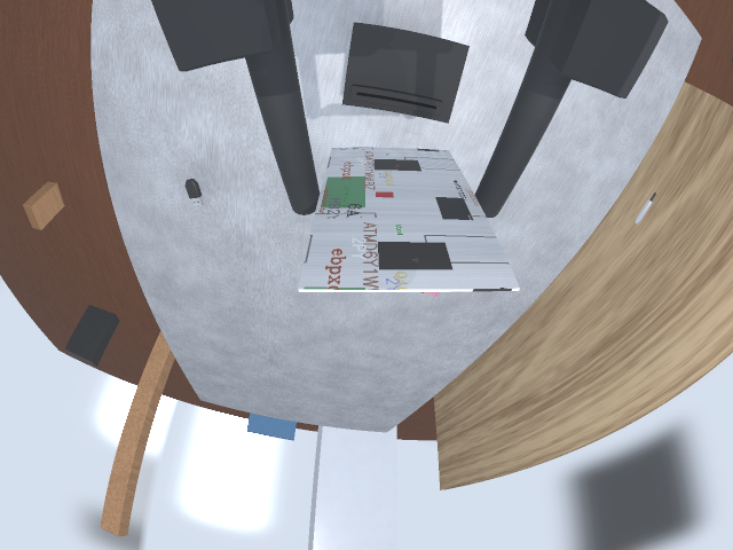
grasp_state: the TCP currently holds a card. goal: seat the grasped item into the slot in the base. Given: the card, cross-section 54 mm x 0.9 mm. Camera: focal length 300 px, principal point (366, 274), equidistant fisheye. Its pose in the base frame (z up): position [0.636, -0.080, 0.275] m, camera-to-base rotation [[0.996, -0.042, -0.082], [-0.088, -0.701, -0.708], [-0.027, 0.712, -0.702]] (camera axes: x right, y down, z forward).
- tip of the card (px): (391, 148)
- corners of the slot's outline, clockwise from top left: (357, 92), (436, 106), (435, 109), (356, 95)
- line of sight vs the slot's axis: 13°
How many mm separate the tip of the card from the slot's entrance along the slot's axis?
Hard to tell from nearly end-on: about 60 to 82 mm. A side view would settle it.
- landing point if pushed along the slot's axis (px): (386, 108)
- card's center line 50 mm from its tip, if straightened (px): (397, 205)
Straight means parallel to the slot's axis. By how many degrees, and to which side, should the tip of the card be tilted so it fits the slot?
2° to the right
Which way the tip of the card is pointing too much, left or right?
It points too much to the left.
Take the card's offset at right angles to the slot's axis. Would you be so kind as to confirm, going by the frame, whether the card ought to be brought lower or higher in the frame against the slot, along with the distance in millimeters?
Higher, 7 mm
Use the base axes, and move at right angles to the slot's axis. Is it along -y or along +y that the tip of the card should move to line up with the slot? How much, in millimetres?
+y, 6 mm
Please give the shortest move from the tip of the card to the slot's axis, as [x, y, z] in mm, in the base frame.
[7.9, 6.1, 0.0]
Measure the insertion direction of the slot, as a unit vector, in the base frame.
[0.00, 0.00, -1.00]
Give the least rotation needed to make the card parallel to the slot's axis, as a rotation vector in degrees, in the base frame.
[0, -2, 0]
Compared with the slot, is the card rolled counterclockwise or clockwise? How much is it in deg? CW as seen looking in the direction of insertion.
counterclockwise, 8°
